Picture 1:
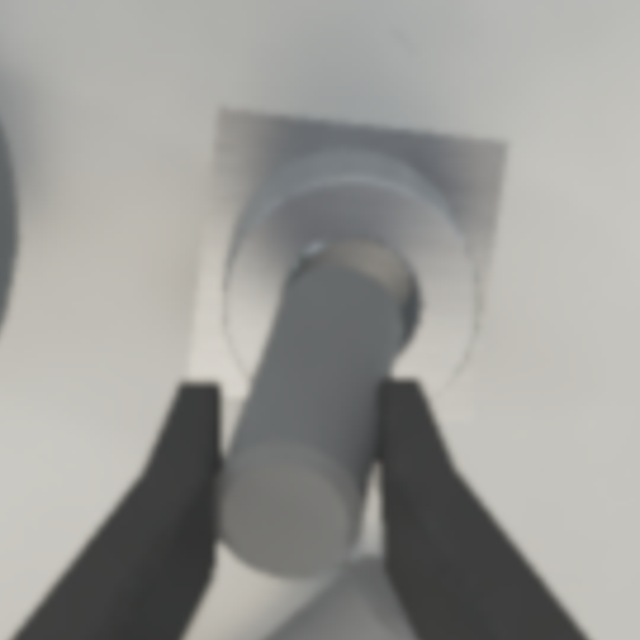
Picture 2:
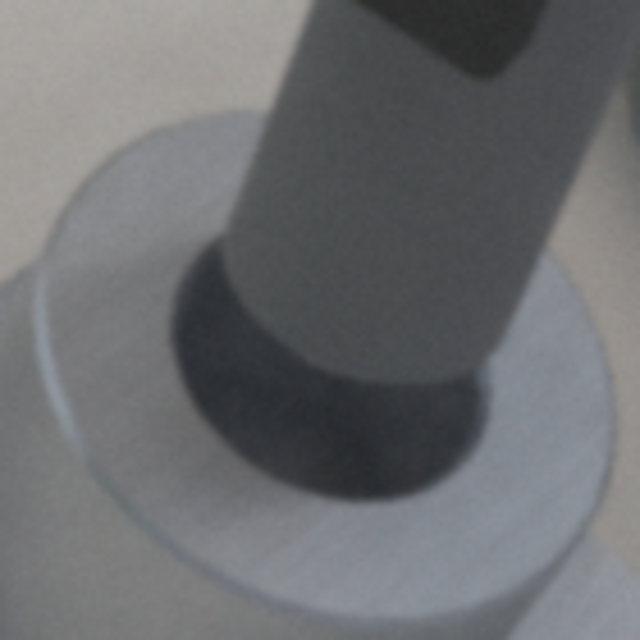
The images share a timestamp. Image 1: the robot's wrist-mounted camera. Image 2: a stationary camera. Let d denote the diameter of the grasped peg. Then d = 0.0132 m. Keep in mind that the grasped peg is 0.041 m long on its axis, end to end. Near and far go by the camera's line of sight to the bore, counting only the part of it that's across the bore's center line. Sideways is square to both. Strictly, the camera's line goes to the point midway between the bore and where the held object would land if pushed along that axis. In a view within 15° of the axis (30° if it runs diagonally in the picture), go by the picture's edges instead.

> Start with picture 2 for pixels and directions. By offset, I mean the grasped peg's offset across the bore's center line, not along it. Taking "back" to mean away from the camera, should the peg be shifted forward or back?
forward
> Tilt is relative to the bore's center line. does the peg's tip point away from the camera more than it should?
no
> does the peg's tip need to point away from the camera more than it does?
yes
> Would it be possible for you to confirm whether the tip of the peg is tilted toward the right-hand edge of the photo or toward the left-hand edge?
It is tilted toward the right-hand edge.
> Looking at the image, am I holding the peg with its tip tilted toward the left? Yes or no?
No
